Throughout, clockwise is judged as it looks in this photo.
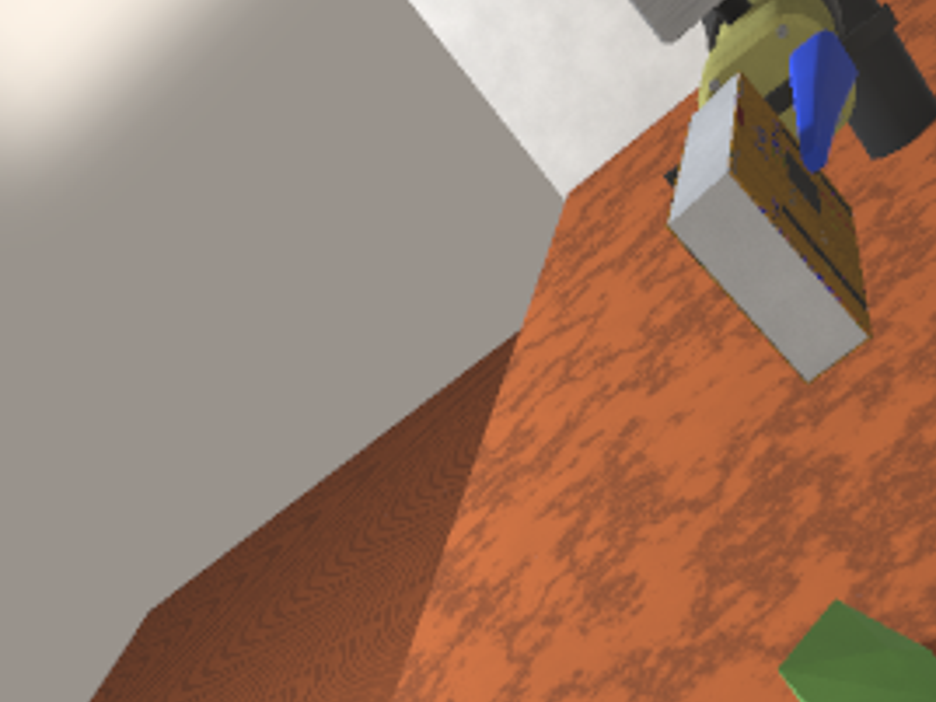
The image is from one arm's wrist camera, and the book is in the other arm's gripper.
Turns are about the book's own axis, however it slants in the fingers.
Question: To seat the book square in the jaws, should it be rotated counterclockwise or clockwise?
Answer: clockwise

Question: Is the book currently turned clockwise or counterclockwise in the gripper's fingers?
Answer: counterclockwise
